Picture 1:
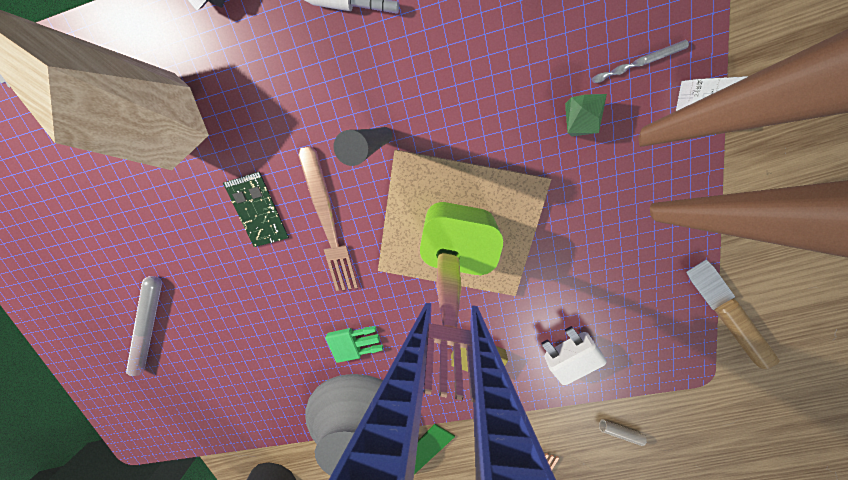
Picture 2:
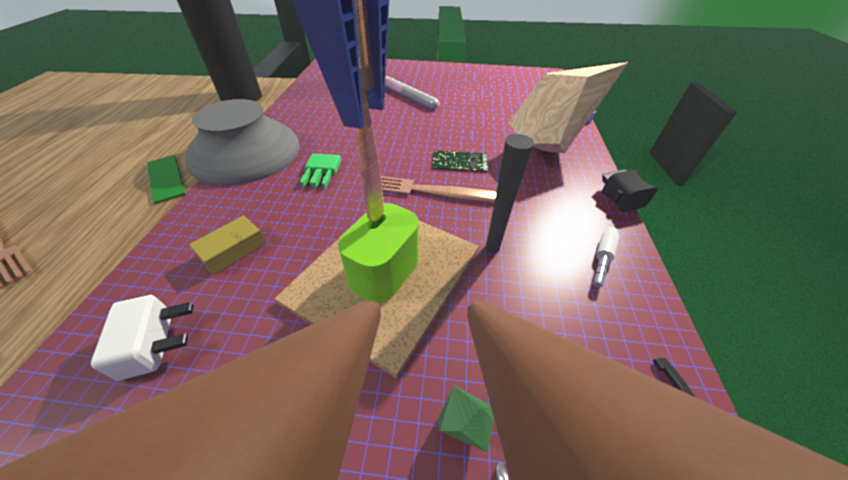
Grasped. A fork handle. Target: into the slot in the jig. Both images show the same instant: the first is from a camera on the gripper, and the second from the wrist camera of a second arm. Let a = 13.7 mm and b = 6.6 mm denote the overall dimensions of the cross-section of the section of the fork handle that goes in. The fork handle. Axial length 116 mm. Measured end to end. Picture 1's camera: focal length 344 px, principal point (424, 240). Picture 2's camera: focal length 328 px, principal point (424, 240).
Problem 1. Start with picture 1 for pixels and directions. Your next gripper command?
It's lined up and straight, so push it straight in.
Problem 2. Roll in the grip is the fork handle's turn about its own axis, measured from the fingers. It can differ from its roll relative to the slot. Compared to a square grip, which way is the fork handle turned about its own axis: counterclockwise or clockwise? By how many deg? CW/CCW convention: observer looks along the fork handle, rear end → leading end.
clockwise, 9 degrees
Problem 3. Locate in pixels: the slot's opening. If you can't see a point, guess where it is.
(448, 255)
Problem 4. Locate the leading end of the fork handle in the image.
(448, 256)
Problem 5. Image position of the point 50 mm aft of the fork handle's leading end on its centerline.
(449, 295)
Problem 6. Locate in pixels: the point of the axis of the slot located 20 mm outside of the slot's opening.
(448, 269)
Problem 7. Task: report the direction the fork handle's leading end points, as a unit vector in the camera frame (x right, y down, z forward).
[0.06, -0.35, 0.93]
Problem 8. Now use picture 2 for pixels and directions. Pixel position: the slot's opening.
(376, 220)
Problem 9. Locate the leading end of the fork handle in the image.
(376, 217)
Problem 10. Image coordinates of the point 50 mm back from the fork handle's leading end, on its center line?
(367, 147)
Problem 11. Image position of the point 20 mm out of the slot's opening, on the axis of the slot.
(373, 196)
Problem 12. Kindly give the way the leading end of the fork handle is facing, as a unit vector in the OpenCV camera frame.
[-0.01, 0.68, 0.74]
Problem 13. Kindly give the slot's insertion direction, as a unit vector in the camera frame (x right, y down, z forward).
[-0.01, 0.68, 0.73]
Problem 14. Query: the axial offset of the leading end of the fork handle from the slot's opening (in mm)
3 mm
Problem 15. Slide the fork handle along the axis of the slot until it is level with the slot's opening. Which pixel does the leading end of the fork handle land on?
(376, 221)
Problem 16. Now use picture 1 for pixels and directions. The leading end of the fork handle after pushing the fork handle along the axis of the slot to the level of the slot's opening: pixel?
(448, 255)
